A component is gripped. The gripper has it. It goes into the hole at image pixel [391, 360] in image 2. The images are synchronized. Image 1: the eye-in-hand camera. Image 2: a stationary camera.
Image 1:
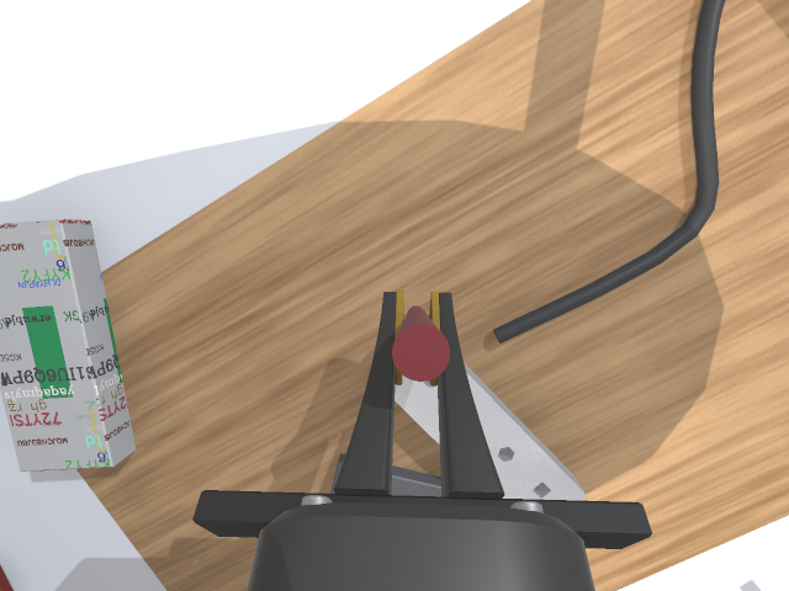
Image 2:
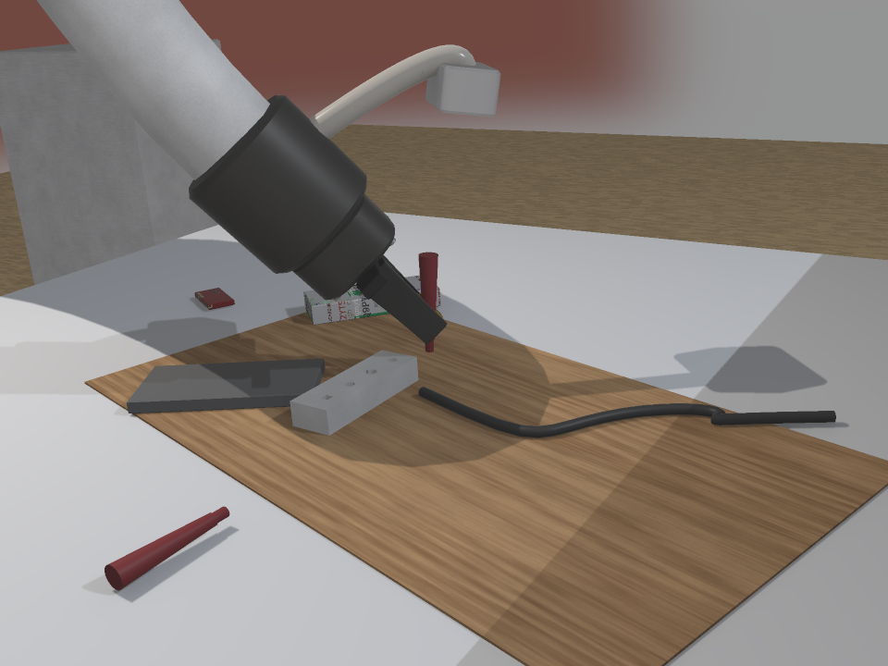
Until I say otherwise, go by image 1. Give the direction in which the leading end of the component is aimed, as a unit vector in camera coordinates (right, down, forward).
[0.03, -0.12, 0.99]
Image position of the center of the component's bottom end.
(415, 313)
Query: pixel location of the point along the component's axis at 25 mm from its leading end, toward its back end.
(417, 325)
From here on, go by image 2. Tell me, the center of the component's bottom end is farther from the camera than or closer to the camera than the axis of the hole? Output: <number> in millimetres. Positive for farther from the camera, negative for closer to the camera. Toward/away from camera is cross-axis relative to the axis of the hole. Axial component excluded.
8.8
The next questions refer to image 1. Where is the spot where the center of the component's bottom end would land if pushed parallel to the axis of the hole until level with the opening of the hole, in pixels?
(415, 312)
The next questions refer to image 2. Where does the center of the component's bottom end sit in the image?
(429, 350)
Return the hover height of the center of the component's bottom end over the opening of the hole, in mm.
0.3
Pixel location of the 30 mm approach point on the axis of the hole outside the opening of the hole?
(387, 308)
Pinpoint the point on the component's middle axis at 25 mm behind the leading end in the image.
(429, 308)
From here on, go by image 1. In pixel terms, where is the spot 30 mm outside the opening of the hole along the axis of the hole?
(437, 419)
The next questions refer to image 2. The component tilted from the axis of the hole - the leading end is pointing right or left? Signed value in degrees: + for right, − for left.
-2.9
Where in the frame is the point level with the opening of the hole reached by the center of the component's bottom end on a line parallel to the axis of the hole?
(429, 351)
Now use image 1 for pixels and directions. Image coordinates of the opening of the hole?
(431, 379)
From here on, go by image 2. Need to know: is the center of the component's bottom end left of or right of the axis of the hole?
right
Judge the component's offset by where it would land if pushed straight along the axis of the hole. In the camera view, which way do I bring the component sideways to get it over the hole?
To the left
